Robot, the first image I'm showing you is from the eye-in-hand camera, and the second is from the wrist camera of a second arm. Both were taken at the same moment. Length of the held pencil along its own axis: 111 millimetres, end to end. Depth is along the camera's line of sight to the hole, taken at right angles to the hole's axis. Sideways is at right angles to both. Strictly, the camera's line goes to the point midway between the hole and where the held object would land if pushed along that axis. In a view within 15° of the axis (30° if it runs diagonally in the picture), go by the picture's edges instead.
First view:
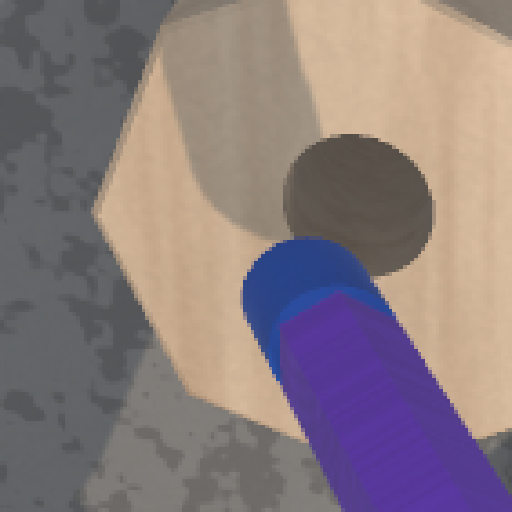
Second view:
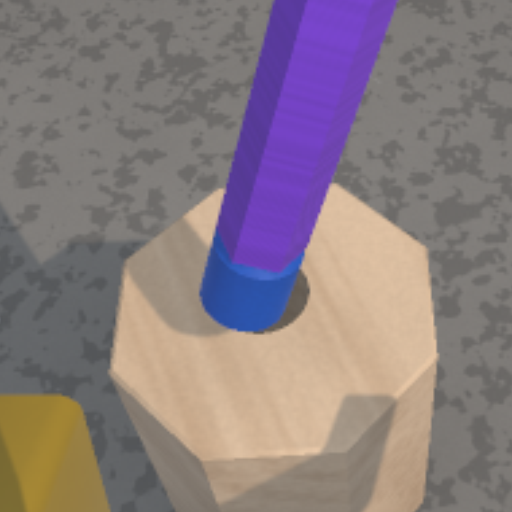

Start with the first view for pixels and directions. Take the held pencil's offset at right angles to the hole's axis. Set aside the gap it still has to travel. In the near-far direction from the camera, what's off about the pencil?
It's too far from the camera.

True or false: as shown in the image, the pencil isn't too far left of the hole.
False

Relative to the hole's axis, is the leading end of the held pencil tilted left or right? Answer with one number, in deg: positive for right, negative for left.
-18

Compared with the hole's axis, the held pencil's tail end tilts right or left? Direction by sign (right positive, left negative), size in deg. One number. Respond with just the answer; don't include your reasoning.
18

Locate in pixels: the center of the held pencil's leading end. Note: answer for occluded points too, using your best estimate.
[305, 293]

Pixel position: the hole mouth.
[359, 207]

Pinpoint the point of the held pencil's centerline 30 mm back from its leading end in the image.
[410, 477]

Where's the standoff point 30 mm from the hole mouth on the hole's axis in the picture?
[323, 359]

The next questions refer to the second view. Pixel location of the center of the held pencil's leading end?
[241, 301]

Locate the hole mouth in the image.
[262, 292]

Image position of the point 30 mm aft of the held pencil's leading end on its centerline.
[304, 101]

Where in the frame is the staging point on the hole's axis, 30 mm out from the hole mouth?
[231, 124]

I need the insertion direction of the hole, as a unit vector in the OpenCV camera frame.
[-0.02, 0.60, 0.80]

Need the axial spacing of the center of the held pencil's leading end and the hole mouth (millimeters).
7 mm

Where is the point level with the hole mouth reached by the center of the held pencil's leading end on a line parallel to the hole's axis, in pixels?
[248, 333]

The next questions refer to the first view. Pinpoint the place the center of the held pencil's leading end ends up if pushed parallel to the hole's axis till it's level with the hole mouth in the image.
[313, 260]

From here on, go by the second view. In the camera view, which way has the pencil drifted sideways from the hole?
To the left
